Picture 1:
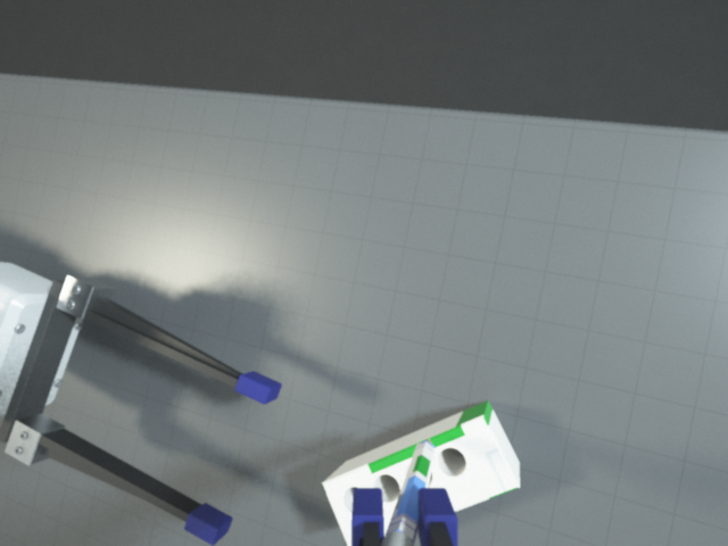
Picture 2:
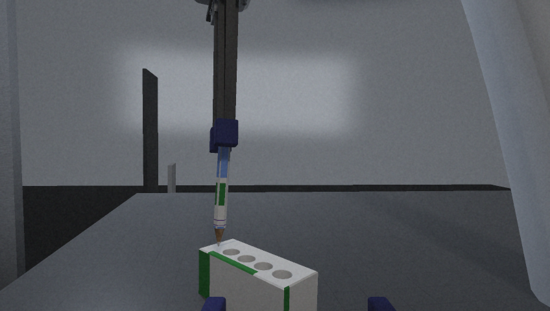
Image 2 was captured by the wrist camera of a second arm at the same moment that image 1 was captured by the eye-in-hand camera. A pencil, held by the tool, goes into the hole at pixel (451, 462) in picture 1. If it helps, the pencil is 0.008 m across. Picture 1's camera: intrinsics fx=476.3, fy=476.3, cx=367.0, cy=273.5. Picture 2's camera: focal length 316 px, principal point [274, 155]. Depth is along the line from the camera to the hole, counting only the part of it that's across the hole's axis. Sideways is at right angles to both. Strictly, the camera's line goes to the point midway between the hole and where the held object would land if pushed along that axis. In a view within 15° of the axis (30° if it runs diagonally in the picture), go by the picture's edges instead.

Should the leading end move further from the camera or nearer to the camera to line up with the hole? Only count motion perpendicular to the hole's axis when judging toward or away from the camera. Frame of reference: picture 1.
further
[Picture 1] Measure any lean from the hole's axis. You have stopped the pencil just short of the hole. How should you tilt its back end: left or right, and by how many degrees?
Left, 6°
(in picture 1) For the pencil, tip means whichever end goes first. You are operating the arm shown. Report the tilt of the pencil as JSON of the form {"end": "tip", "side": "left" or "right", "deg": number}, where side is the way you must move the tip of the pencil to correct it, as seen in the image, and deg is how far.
{"end": "tip", "side": "right", "deg": 6}
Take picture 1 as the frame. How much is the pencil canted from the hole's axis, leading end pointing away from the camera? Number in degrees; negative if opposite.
-1
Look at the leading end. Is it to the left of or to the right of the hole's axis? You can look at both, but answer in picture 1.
left
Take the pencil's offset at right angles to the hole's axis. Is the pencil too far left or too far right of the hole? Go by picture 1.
left
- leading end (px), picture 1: [428, 440]
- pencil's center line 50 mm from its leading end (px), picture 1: [412, 495]
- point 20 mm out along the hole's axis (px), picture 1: [444, 478]
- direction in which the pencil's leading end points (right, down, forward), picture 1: [0.22, 0.00, 0.97]
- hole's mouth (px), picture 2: [231, 251]
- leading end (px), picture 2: [218, 246]
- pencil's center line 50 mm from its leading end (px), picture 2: [223, 169]
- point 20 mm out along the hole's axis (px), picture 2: [231, 223]
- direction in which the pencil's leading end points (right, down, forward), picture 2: [-0.06, 1.00, -0.02]
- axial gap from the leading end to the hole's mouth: 8.0 mm
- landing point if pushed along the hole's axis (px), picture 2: [218, 258]
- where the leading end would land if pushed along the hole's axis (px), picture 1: [432, 435]
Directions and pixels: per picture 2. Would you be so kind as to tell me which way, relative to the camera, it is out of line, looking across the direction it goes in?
Toward the camera
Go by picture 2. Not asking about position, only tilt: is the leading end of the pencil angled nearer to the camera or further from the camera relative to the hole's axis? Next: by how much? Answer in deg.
nearer, 5°
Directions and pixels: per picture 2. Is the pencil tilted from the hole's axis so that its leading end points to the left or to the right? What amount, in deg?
left, 3°
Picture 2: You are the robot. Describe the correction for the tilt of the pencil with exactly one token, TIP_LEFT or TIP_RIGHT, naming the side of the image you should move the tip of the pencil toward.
TIP_RIGHT
